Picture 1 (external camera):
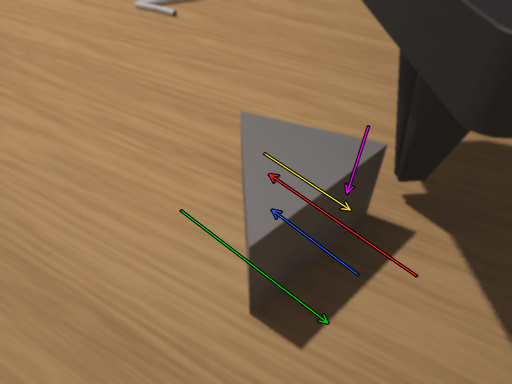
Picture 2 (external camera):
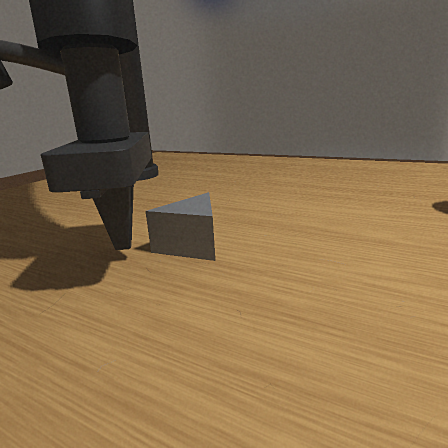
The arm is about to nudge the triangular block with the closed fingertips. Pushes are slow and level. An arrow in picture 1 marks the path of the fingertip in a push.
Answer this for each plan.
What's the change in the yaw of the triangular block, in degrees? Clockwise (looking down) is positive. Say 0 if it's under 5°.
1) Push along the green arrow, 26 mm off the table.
-28
